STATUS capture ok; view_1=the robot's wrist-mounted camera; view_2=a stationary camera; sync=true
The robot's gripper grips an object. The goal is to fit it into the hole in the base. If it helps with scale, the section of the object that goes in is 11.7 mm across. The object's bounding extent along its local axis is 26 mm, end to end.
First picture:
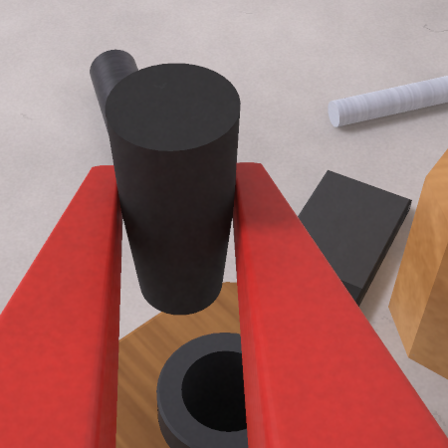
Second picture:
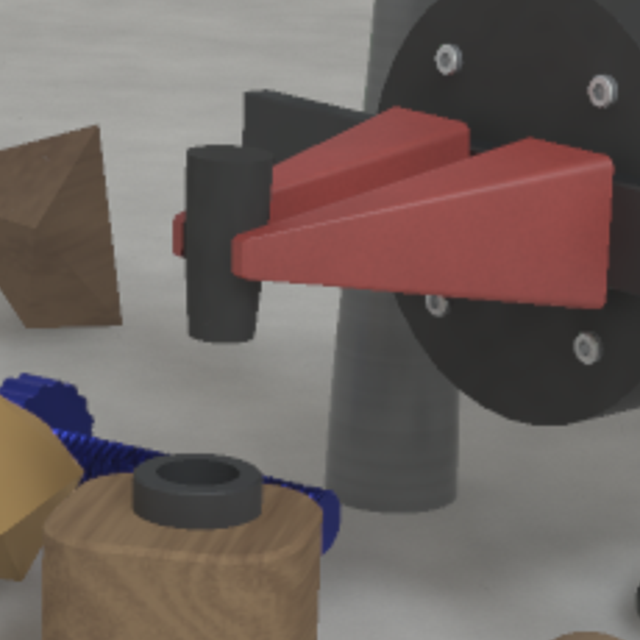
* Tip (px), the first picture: (180, 281)
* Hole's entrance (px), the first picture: (227, 389)
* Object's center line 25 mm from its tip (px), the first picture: (173, 115)
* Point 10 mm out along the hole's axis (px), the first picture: (229, 348)
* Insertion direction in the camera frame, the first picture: [0.03, 0.69, 0.72]
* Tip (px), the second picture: (221, 334)
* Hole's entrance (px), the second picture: (198, 472)
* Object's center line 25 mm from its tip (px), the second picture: (229, 162)
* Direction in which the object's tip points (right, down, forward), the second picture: [-0.06, 0.97, 0.23]
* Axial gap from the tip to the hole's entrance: 22.3 mm
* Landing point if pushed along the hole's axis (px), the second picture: (216, 484)
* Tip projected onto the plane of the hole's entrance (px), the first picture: (183, 383)

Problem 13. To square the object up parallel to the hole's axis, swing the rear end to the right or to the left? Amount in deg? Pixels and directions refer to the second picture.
Left, 1 degree

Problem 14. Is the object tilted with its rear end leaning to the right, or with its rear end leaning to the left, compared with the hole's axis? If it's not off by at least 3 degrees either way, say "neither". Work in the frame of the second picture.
neither

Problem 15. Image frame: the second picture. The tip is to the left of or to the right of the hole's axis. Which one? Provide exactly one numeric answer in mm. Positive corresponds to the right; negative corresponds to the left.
2.7

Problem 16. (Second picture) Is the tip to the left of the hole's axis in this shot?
No

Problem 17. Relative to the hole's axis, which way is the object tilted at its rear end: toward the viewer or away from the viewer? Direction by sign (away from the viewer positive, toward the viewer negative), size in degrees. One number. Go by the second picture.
0

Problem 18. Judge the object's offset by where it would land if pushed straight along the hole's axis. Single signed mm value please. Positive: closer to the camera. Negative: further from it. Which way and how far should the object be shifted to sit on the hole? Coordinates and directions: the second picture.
-5.3

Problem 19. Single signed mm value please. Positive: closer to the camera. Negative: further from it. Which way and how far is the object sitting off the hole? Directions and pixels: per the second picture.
5.3
